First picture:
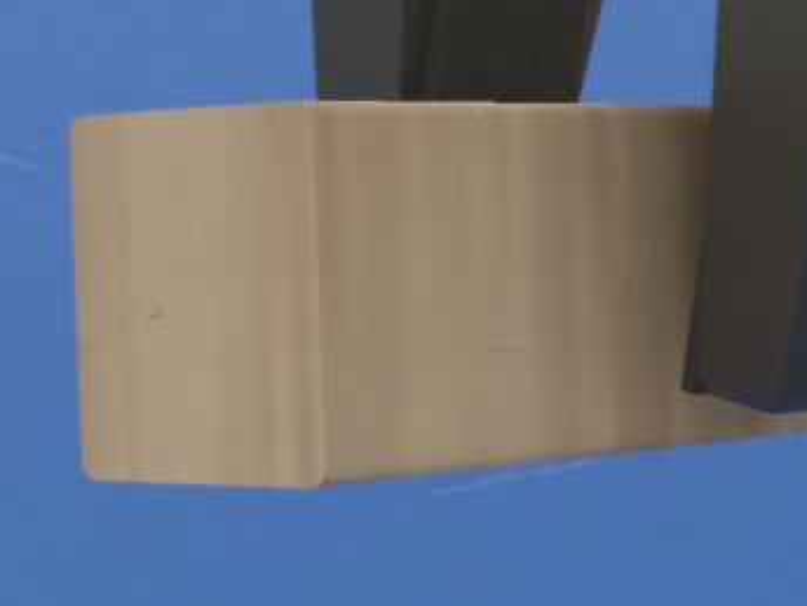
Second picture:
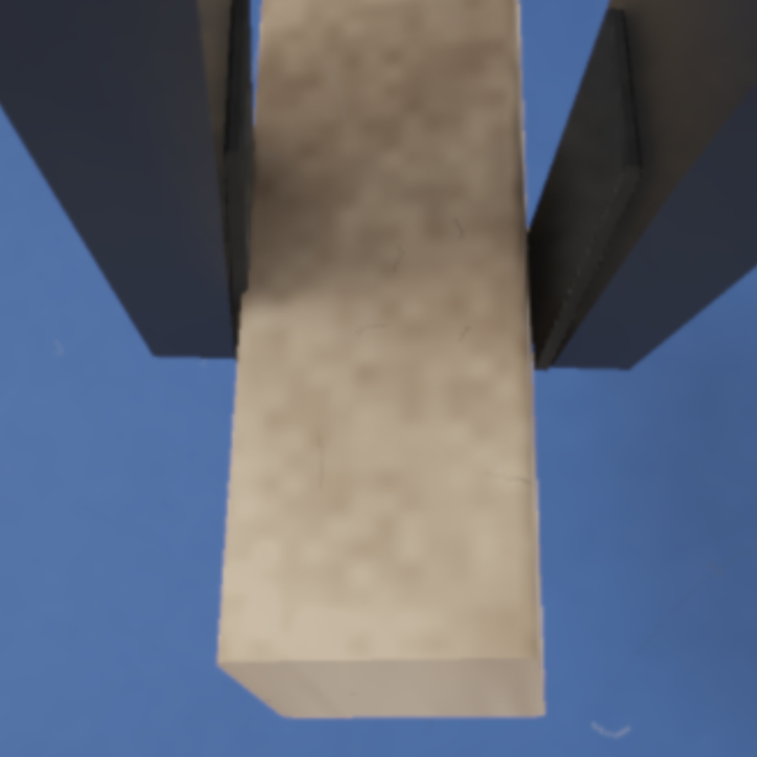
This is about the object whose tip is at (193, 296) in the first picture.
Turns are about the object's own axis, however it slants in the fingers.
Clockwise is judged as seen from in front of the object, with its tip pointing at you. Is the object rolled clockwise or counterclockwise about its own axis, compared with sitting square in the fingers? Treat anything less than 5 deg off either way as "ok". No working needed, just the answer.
counterclockwise
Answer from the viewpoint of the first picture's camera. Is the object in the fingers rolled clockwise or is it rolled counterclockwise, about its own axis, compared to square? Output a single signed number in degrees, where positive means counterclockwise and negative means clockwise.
+13
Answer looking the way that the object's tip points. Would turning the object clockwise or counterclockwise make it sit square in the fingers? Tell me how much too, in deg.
13 deg counterclockwise
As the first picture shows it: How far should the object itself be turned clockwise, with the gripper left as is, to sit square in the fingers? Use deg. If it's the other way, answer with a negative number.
+13
